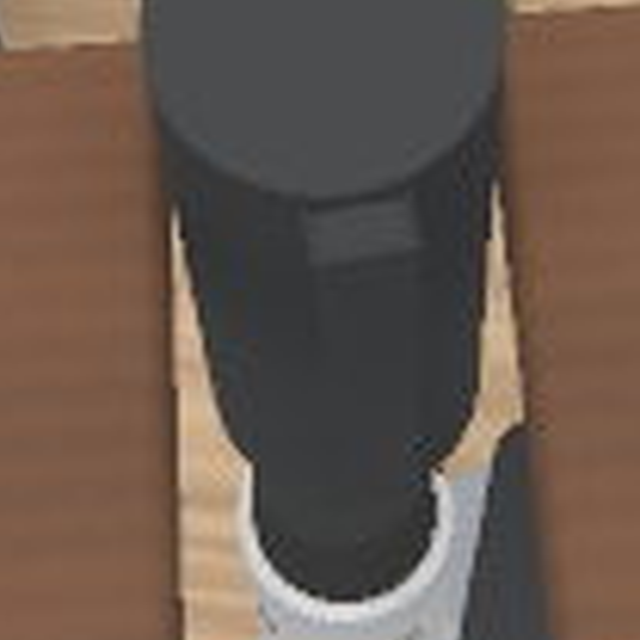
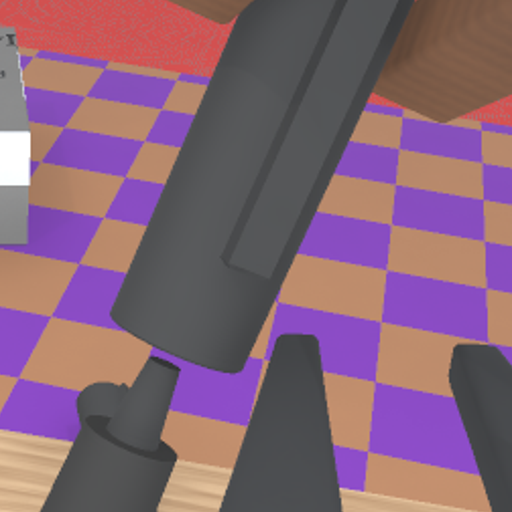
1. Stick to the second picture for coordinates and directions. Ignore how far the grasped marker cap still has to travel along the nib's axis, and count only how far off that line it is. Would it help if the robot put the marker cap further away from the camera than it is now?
No
